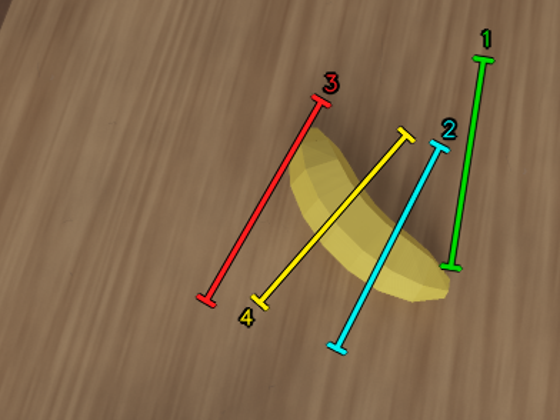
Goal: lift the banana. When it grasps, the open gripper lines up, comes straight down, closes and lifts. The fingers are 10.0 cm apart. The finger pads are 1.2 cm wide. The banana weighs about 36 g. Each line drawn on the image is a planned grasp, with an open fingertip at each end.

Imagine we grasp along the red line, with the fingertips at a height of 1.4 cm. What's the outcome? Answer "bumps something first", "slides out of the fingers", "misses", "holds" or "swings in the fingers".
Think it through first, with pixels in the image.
Open fingertips: [206, 300] and [321, 101]
Way in: clear.
The fingers overlap it by 0.7 cm from their tips.
They meet a corner or a slope.
That's too steep for friction to hold.
Answer: slides out of the fingers
